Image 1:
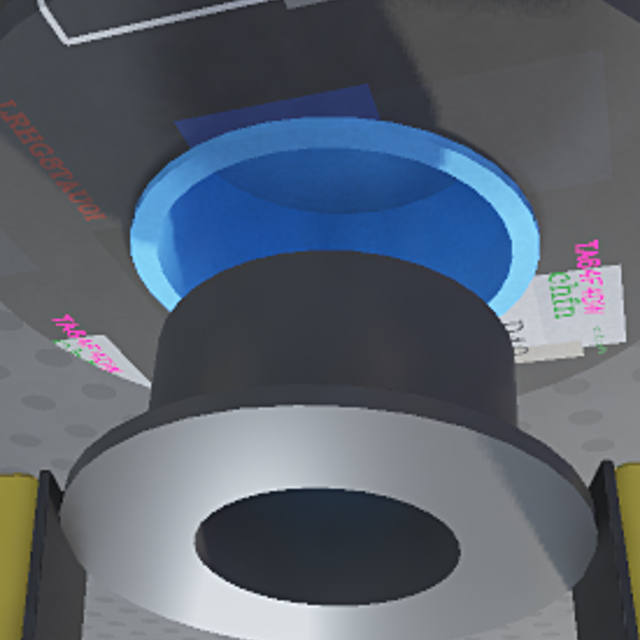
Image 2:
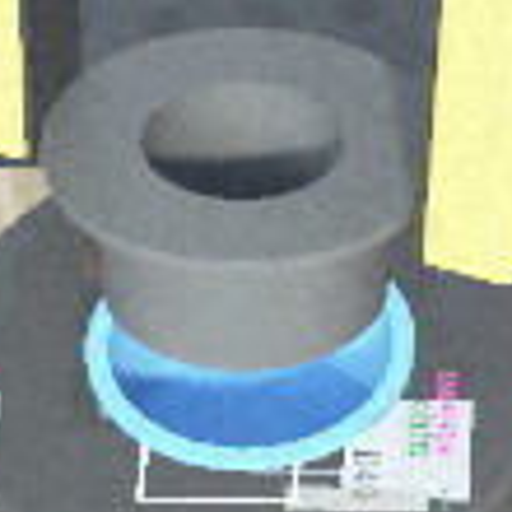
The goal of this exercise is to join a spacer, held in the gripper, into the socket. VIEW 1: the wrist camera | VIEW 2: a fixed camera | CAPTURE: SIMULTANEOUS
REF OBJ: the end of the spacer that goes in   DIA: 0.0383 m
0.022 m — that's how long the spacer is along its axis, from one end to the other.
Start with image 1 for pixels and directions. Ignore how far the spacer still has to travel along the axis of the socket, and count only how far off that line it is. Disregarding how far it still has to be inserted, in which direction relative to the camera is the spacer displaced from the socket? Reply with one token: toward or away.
away

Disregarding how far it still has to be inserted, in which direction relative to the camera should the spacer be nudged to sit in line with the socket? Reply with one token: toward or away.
toward

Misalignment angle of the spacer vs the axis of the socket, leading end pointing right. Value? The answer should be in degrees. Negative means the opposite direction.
1

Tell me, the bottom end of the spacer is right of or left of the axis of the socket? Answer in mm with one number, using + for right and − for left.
0.5

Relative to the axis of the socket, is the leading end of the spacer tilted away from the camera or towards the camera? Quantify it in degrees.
8° away

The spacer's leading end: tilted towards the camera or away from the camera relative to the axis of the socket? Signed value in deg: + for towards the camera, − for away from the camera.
-8

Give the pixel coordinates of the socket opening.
[334, 265]

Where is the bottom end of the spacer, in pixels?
[335, 371]

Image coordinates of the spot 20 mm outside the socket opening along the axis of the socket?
[328, 429]

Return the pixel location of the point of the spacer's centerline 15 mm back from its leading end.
[329, 492]

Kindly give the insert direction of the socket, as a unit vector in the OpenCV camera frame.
[0.03, -0.93, 0.35]

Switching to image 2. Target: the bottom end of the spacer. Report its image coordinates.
[245, 281]

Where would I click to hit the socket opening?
[250, 342]

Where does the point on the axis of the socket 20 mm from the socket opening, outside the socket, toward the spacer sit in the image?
[242, 231]

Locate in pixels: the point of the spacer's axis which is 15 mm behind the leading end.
[243, 185]

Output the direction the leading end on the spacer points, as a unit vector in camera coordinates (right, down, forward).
[-0.01, 0.65, 0.76]

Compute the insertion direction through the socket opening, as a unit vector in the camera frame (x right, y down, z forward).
[0.02, 0.54, 0.84]

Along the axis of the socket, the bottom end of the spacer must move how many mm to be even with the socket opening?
12.5 mm

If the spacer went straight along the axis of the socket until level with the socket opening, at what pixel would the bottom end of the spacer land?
[250, 350]

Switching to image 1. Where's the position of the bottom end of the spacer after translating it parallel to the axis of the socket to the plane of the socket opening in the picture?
[338, 272]

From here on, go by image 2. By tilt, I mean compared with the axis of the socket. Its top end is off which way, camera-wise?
Away from the camera.
